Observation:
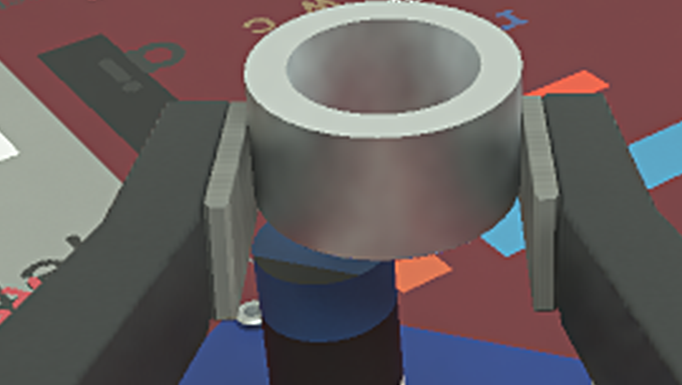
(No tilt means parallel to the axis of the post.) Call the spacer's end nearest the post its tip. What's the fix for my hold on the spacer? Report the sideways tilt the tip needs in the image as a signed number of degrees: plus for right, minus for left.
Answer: 2°
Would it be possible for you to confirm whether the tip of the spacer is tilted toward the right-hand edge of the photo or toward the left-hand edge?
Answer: It is tilted toward the left-hand edge.
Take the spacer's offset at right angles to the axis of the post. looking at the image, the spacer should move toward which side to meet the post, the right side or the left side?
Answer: the left side
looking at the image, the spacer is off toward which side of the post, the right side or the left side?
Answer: the right side
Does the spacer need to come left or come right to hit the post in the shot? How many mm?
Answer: Left, 7.7 mm
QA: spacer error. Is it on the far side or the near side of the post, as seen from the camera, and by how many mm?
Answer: Near side, 5.7 mm
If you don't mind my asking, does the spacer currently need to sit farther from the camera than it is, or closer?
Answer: farther
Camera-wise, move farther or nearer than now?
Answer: Farther
